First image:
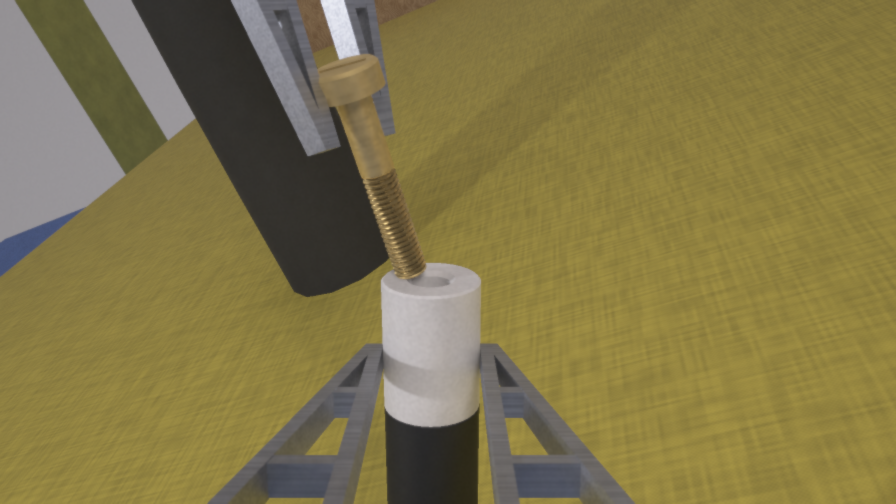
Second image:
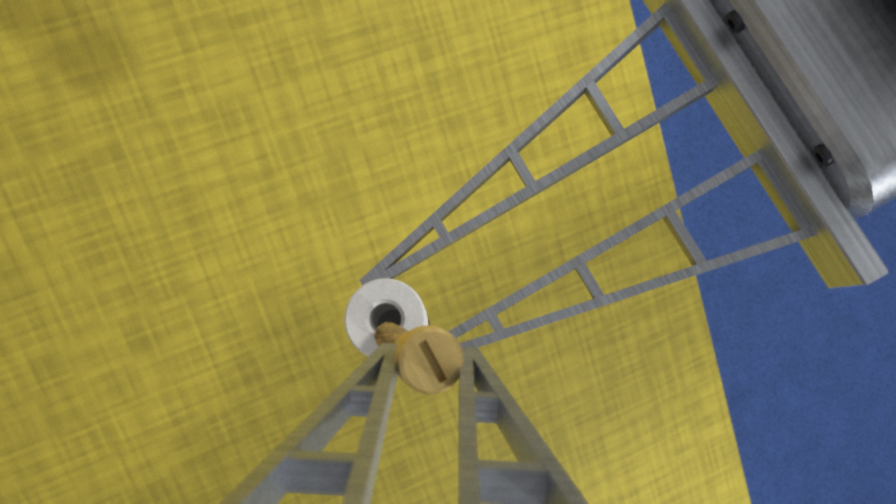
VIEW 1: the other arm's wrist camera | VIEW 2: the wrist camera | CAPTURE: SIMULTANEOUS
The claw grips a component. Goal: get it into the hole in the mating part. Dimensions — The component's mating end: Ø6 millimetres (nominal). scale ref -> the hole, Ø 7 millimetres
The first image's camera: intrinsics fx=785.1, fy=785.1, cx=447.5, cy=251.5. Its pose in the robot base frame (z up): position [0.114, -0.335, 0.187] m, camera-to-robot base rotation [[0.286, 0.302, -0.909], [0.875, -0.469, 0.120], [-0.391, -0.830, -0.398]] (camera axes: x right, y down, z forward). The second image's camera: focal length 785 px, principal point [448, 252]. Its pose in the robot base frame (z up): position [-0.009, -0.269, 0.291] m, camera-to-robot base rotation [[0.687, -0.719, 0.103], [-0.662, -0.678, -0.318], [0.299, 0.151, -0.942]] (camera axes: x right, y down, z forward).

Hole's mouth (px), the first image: [431, 278]
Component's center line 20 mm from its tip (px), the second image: [408, 347]
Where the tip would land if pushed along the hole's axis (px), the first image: [411, 276]
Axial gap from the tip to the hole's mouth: 1.0 mm
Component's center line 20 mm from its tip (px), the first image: [377, 170]
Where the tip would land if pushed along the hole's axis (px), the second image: [387, 335]
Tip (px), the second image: [387, 335]
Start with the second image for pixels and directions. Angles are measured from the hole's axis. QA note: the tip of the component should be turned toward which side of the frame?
Right
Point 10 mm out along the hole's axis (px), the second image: [381, 316]
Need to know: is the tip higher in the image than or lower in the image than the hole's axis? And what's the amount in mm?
3.7 mm lower
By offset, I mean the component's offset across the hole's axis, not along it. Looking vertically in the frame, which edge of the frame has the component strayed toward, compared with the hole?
The bottom edge
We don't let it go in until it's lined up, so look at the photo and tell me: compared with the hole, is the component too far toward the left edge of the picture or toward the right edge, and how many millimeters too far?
Toward the right edge, 0.7 mm
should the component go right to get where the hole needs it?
no
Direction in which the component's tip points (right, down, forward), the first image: [0.26, 0.85, 0.45]
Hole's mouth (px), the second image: [384, 318]
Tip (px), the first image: [411, 270]
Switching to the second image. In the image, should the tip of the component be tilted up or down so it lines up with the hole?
down
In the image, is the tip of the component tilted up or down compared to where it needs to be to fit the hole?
up
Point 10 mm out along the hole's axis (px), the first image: [430, 224]
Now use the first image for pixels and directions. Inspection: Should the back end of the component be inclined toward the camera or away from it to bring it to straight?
The back end should be inclined 9.1° away from the camera.
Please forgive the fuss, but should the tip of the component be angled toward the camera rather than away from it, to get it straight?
Yes
